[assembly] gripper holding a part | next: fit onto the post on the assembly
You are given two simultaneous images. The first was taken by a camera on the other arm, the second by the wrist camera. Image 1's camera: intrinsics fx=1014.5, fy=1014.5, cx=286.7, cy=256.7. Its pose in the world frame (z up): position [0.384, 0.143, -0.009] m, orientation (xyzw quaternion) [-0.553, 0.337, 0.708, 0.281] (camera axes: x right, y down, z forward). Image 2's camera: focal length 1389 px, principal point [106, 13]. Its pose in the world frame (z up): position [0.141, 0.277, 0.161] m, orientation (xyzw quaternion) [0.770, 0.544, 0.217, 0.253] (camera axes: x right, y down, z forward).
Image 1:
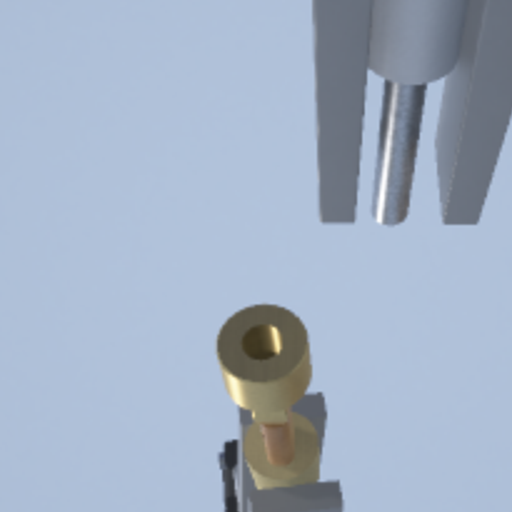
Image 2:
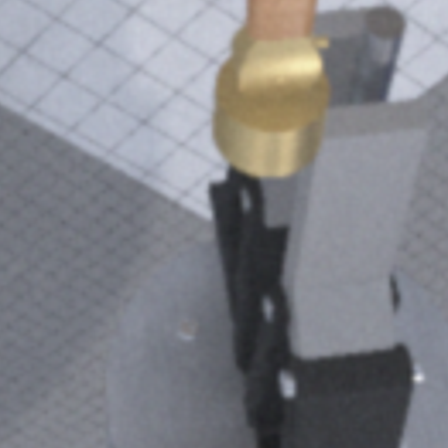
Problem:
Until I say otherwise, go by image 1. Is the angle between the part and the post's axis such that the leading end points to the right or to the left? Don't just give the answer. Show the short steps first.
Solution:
Leading end at [261, 342]
50 mm back along its center line: [285, 469]
If it were straight, that would be at [267, 471]
The difference has a component of 18.2 px to the right
At about 4.95 px/mm, that's 18.2 / 4.95 = 3.7 mm
Its tail end leans asin(3.7 / 50) = 4° that way, so its leading end points to the left
So: left
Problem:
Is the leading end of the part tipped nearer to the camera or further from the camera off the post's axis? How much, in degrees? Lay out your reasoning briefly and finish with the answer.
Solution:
Leading end at [261, 342]
50 mm back along its center line: [285, 469]
If it were straight, that would be at [267, 471]
The difference has a component of 3.4 px further from the camera
At about 4.62 px/mm, that's 3.4 / 4.62 = 0.7 mm
Its tail end leans asin(0.7 / 50) = 1° that way, so its leading end points nearer to the camera
So: 1° nearer
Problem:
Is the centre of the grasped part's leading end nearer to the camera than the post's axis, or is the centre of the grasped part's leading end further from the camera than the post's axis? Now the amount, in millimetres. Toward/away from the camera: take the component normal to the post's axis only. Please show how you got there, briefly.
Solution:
Image 1: leading end at [261, 342], post at [389, 211]
Image 2: leading end at [266, 133], post at [385, 22]
Let g be the gap along the axis, d the offset away from image 1's camera, and s the offset to the right in image 1
s ≈ -20.0 mm
In image 1 it looks 23.5 mm out along the axis: 0.63 g - 0.77 d - 0.07 s = 23.5
In image 2 it looks -18.5 mm out along the axis: 0.63 g + 0.35 d + 0.7 s = -18.5
Solving: g = 6.1 mm, d = -23.8 mm
So: 23.8 mm nearer
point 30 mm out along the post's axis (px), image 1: [377, 308]
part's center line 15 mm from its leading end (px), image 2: [274, 63]
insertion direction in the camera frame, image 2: [0.02, 0.62, 0.79]
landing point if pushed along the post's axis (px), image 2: [263, 156]
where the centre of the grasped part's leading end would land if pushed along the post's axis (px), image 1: [261, 322]
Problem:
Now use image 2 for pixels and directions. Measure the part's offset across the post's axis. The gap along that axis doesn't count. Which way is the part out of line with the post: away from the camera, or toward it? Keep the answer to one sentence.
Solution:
It is out of line toward the camera.
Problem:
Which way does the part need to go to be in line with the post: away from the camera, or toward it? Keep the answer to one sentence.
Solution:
It needs to go away from the camera.
